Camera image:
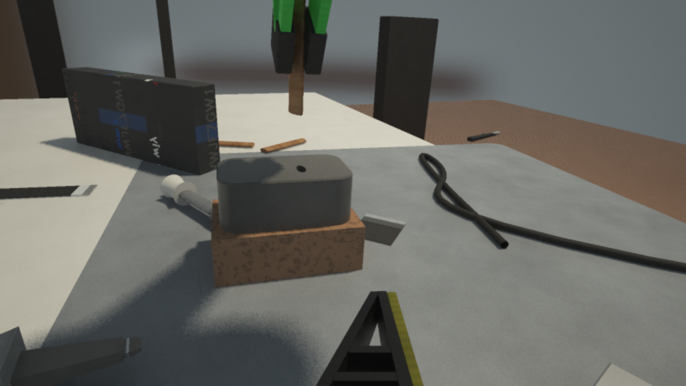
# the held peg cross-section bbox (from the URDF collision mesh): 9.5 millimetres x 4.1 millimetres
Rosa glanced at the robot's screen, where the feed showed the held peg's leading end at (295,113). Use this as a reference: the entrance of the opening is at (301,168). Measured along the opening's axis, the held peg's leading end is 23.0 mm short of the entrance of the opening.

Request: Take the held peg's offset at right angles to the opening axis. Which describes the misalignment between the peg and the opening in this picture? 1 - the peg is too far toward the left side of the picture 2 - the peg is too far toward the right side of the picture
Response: 1
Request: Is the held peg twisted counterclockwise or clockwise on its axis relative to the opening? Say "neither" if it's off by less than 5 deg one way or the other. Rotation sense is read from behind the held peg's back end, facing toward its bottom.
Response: counterclockwise
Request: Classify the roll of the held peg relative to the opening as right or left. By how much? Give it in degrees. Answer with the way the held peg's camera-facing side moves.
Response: right, 27 deg
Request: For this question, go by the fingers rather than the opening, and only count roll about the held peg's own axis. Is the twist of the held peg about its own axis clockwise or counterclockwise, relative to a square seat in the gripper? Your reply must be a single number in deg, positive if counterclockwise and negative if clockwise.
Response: 27
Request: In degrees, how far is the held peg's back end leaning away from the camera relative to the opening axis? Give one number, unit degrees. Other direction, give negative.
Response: -1
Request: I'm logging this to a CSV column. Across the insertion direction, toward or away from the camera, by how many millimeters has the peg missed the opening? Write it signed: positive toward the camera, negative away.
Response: -8.5
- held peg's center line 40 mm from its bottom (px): (297,16)
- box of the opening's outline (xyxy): [296, 165, 306, 172]
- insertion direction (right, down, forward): [-0.04, 0.93, 0.38]
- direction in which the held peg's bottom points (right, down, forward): [-0.06, 0.92, 0.39]
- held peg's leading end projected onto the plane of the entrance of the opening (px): (295,162)
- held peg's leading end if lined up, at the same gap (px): (301,117)
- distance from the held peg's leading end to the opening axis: 8.8 mm
